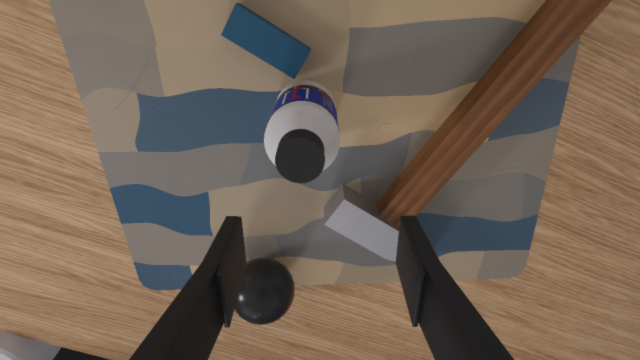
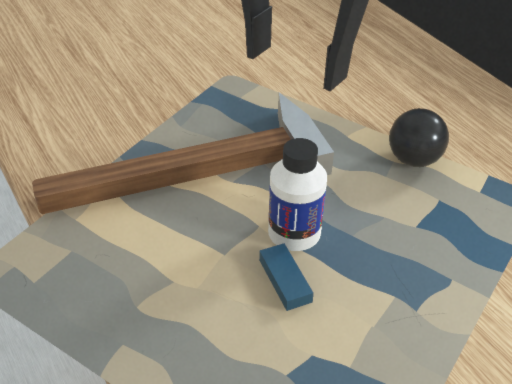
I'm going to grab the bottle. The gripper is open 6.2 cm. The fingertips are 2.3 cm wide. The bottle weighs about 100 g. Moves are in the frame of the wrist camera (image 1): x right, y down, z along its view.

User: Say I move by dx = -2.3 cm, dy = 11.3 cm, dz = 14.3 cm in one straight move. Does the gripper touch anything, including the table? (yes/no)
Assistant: no
